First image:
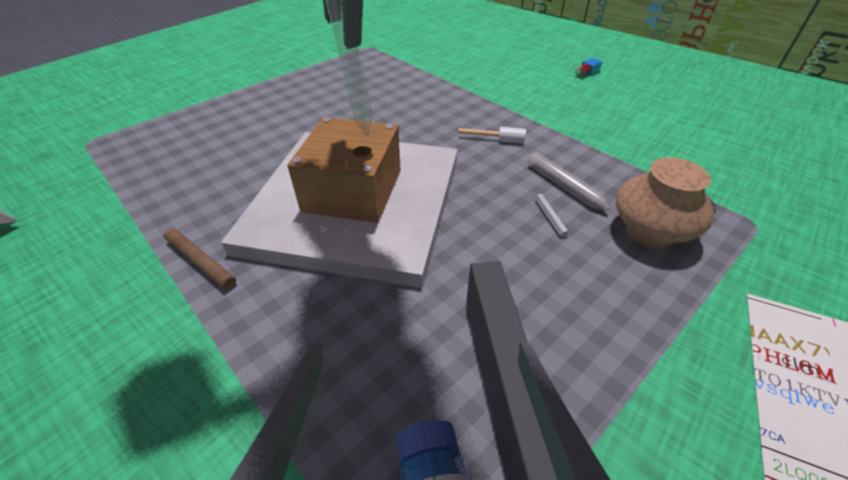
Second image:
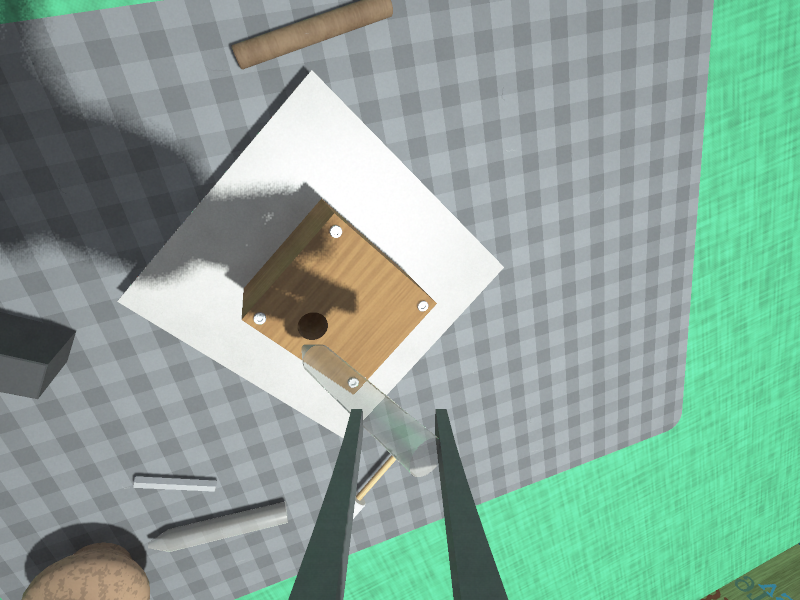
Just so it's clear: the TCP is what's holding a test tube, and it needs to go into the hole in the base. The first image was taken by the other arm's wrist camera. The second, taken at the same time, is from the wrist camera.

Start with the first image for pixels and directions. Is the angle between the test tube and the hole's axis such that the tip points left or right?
right

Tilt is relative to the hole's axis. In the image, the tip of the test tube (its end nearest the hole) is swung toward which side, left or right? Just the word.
right

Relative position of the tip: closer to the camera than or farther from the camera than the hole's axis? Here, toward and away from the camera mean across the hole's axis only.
closer

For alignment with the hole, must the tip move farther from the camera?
yes

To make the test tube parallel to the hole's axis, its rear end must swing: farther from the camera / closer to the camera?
closer

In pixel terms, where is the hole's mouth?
(362, 151)

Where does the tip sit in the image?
(367, 134)

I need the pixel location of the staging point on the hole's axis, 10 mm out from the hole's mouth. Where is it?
(360, 138)

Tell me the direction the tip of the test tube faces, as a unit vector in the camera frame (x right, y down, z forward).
[0.16, 0.87, 0.46]

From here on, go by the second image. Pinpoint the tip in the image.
(304, 347)

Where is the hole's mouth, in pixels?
(312, 326)

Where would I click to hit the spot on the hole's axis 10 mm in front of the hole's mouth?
(315, 335)

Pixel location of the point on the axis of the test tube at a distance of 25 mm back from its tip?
(332, 372)

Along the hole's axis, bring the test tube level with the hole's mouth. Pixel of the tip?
(301, 333)

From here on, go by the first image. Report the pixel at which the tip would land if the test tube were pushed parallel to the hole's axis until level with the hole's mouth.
(369, 153)

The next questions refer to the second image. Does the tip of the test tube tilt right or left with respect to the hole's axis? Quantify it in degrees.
19° left
